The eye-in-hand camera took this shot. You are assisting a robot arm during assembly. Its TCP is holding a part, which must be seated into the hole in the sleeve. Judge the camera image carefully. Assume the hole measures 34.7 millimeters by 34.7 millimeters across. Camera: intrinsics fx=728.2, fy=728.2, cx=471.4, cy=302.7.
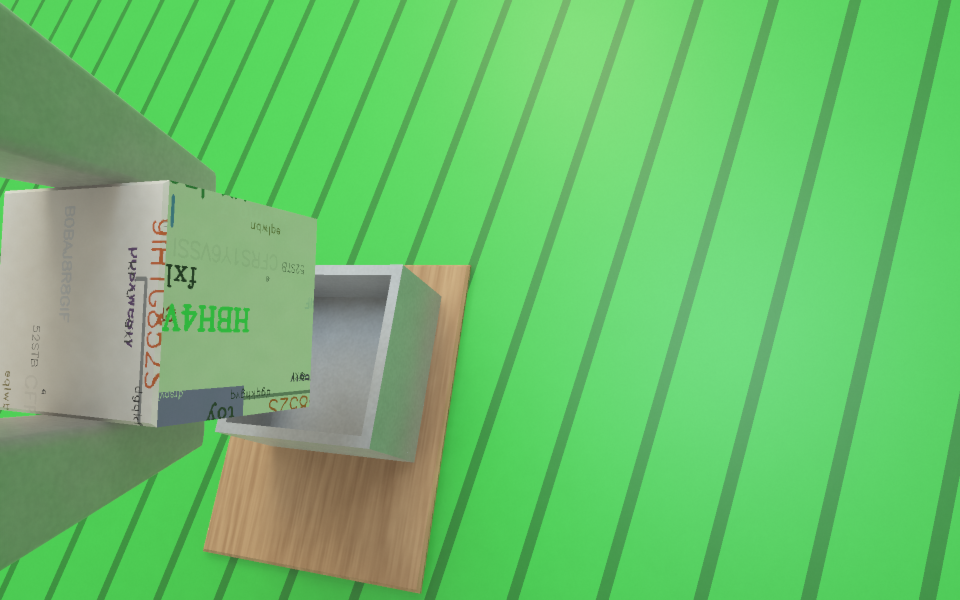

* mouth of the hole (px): x=307, y=349
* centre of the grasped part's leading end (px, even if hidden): x=240, y=310
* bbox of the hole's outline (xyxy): [225, 274, 391, 436]
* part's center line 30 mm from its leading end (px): x=96, y=302
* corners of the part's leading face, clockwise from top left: x=179, y=227, x=316, y=222, x=308, y=403, x=171, y=391
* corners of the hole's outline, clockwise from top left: x=261, y=274, x=391, y=274, x=361, y=436, x=225, y=422
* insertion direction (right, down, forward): [0.37, 0.32, 0.87]
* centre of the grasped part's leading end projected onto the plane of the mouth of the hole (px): x=327, y=353
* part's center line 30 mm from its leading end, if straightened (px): x=106, y=244

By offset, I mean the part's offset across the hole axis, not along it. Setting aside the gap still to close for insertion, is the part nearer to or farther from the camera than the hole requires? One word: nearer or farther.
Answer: nearer

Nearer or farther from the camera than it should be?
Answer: nearer

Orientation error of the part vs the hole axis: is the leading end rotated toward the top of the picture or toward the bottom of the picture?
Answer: up

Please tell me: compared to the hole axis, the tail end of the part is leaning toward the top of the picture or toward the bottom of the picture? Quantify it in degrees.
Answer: down, 15°
